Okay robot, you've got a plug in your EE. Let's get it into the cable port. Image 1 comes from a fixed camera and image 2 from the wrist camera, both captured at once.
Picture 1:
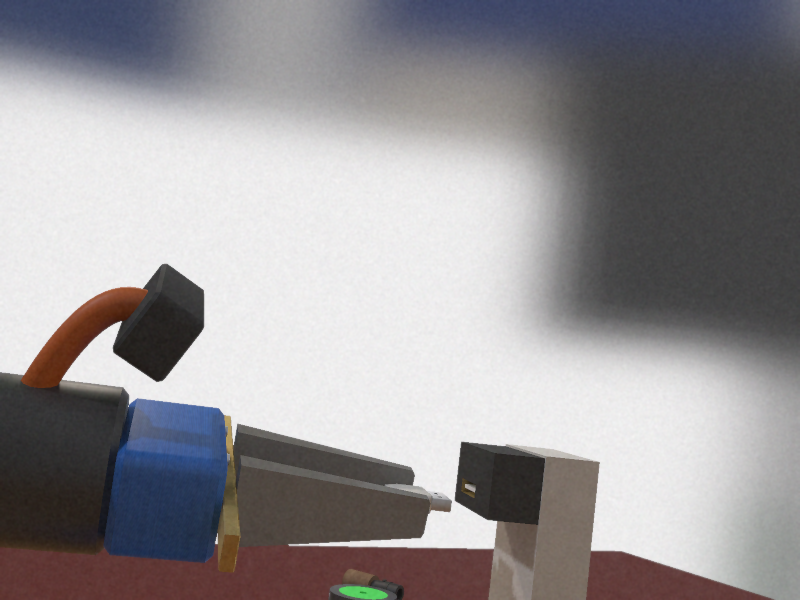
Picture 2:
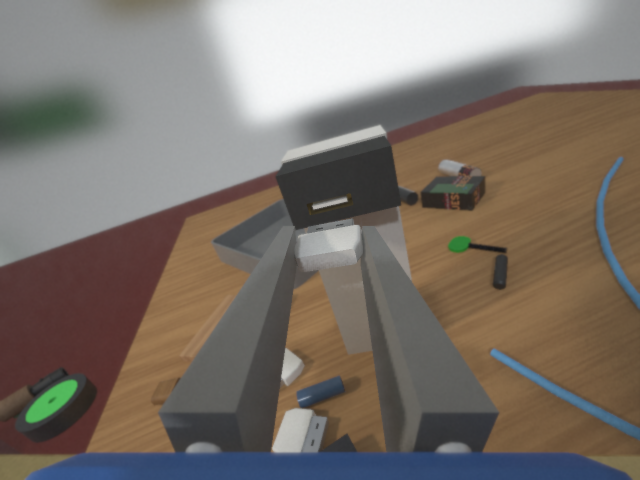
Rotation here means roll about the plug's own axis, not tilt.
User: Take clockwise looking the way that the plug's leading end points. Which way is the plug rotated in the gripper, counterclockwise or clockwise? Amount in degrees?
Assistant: 13.8° counterclockwise

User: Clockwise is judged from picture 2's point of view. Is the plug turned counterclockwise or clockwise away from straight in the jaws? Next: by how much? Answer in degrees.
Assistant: 13.8° counterclockwise

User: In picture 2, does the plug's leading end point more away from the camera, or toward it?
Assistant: away
